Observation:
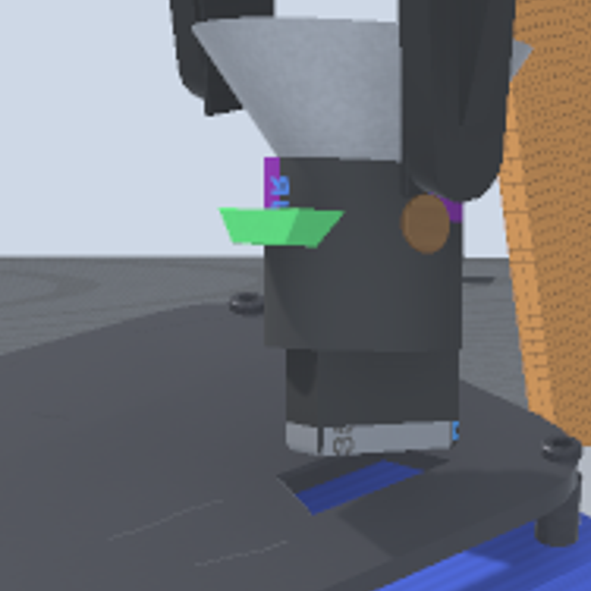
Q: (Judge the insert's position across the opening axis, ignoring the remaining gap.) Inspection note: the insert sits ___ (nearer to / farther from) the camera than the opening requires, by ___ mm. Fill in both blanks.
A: Nearer to, 4.8 mm
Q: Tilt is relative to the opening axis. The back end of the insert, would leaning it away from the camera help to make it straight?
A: No
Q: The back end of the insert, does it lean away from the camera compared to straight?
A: Yes
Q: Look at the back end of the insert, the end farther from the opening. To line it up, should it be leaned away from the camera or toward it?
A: Toward it
